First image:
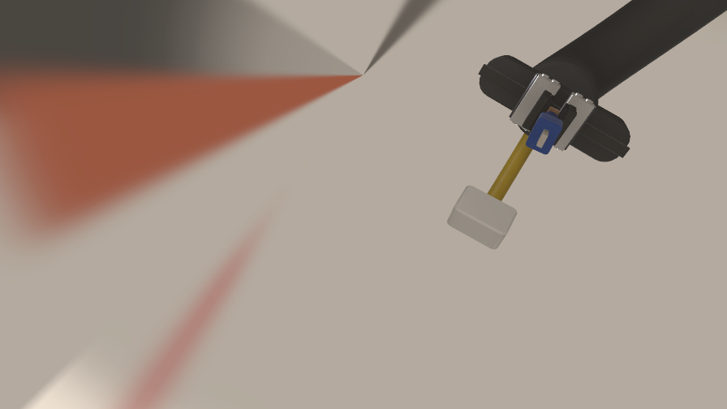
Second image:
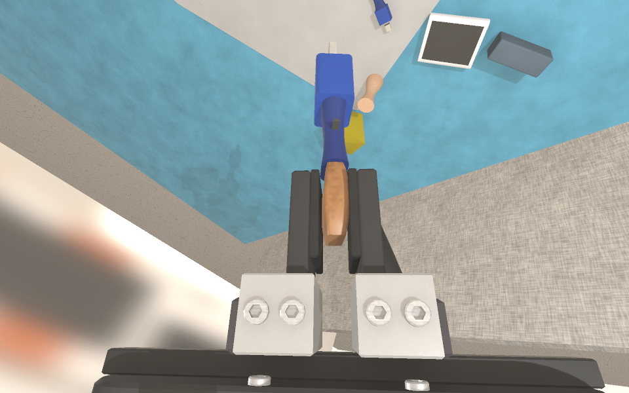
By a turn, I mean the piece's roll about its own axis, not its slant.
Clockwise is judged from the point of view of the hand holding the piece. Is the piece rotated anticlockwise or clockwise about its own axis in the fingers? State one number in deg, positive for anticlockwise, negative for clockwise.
-6.2
